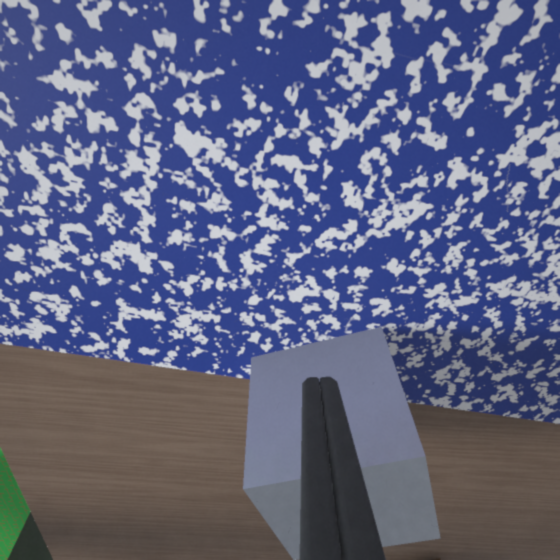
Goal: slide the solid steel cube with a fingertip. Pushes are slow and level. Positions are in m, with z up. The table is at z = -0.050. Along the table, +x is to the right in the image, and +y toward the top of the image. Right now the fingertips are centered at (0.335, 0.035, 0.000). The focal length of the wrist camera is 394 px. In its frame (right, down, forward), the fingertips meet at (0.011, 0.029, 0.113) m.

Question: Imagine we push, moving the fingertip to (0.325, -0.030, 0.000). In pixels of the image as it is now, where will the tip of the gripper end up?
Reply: (283, 496)

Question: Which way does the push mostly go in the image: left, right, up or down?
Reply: down

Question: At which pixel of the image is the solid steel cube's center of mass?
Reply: (338, 440)

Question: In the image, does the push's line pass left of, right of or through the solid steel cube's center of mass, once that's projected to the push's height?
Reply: Left of it

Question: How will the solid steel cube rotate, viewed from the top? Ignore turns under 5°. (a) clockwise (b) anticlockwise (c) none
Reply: b

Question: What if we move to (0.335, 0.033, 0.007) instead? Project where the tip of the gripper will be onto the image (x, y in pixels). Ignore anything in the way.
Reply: (321, 406)

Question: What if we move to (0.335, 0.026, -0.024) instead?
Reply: (311, 344)

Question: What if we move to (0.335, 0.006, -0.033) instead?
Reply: (307, 363)

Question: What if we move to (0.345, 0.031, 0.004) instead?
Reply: (352, 400)

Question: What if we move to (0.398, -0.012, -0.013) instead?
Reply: (470, 434)

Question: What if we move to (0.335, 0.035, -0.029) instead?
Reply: (311, 315)

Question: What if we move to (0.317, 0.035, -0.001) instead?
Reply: (254, 378)
